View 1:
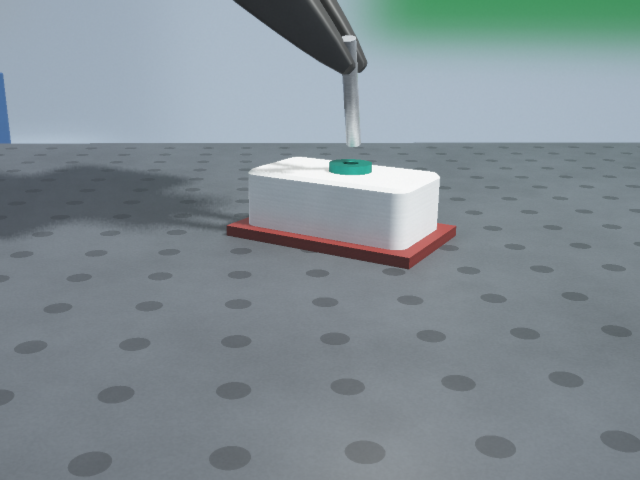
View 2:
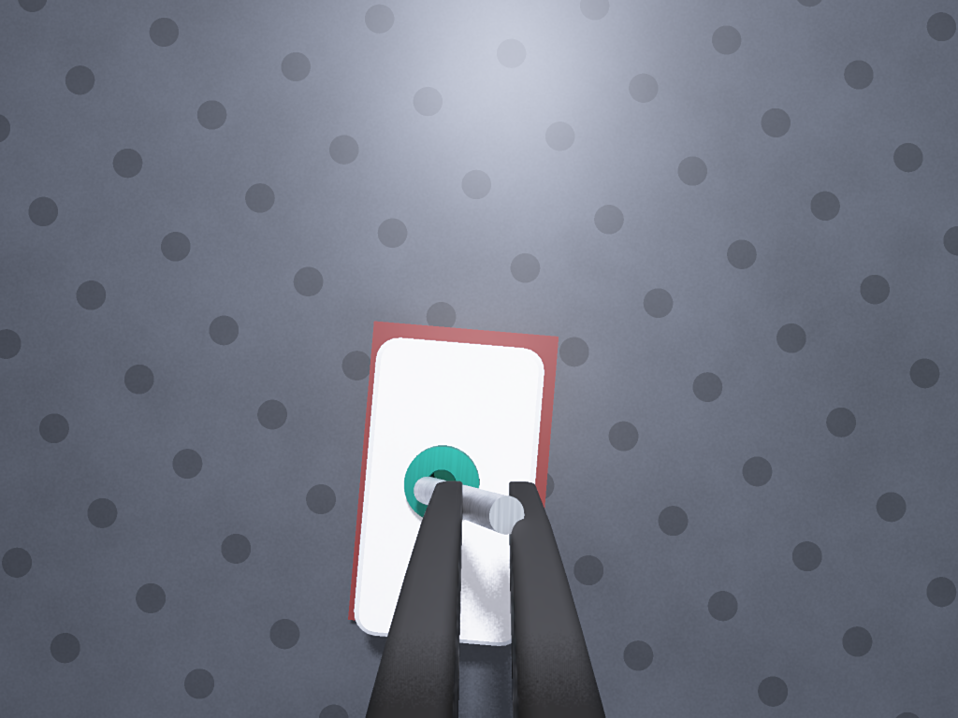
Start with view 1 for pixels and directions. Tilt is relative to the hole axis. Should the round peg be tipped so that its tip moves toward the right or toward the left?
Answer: Its tip should move toward the left.

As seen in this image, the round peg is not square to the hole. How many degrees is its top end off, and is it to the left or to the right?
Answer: 4.0 degrees, to the left

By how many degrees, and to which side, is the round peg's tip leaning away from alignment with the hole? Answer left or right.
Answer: 4.0 degrees, right

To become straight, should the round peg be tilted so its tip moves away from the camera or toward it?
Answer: It should be tilted so its tip moves toward the camera.

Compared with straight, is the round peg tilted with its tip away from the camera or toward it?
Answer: It's tilted with its tip away from the camera.

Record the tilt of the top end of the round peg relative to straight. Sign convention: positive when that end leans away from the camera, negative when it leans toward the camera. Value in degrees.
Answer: -21.5°

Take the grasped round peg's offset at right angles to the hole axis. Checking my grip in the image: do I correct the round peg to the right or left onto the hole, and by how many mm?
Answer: Left, 1.0 mm

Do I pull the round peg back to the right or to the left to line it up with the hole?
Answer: left

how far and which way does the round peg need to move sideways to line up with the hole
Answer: 1.0 mm left

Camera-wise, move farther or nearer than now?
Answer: Nearer
